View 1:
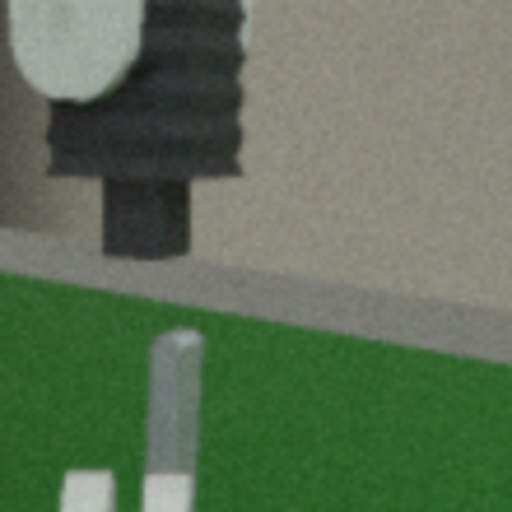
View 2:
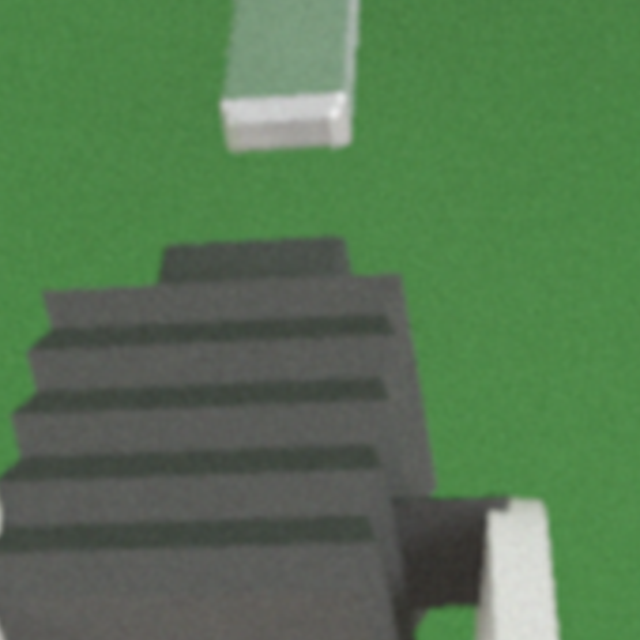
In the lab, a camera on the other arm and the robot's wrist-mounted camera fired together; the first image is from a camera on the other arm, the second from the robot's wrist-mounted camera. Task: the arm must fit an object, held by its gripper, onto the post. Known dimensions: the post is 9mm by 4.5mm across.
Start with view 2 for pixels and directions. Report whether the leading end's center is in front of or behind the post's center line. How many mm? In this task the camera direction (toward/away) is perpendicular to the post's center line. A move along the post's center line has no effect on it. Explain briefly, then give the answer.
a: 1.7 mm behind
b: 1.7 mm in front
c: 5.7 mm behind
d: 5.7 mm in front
View 2: leading end at (263, 281), post at (285, 132)
View 1: leading end at (147, 256), post at (177, 333)
Let g be the gap along the axis, d the offset away from view 2's camera, and s the offset to the right in view 2
s ≈ -0.6 mm
In view 2 it looks 10.5 mm out along the axis: 0.6 g + 0.8 d = 10.5
In view 1 it looks 10.3 mm out along the axis: 0.98 g + 0.09 d - 0.16 s = 10.3
Solving: g = 9.9 mm, d = 5.7 mm
Final answer: c
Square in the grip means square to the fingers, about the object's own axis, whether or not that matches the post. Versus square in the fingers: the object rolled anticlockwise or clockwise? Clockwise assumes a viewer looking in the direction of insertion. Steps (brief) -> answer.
Across its leading end, its midline runs from (174, 285) to (354, 276)
Square in the fingers, that would run from (172, 275) to (355, 287)
So it's rolled about 9° anticlockwise
Final answer: anticlockwise
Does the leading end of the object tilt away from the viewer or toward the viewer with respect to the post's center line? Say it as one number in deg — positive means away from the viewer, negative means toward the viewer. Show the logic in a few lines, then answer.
If it were straight, the object would be seen about 41° from end-on
It's seen about 44° from end-on
Its back end leans 44 - 41 = 3° away from the viewer, so its leading end points toward the viewer
Final answer: -3
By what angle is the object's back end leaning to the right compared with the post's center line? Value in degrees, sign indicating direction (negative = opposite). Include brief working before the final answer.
Leading end at (263, 281)
30 mm back along its center line: (212, 618)
If it were straight, that would be at (233, 600)
The difference has a component of 19.7 px to the left
At about 16.33 px/mm, that's 19.7 / 16.33 = 1.2 mm
Its back end leans asin(1.2 / 30) = 2° that way, so its leading end points to the right
Final answer: -2
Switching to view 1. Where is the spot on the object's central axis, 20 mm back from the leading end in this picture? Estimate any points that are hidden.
(148, 108)
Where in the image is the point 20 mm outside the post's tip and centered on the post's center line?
(184, 186)
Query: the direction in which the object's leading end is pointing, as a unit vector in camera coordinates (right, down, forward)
[-0.01, 0.99, 0.16]
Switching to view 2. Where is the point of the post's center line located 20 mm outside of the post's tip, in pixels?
(269, 315)
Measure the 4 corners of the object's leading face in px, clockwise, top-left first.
(161, 241), (345, 231), (362, 319), (185, 327)
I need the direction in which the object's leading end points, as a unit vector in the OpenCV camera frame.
[0.08, -0.74, 0.67]
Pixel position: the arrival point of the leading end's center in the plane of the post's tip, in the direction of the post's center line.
(271, 194)
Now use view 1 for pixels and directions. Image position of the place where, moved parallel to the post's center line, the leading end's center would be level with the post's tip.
(144, 327)
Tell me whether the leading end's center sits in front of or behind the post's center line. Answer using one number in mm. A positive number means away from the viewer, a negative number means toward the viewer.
+3.5
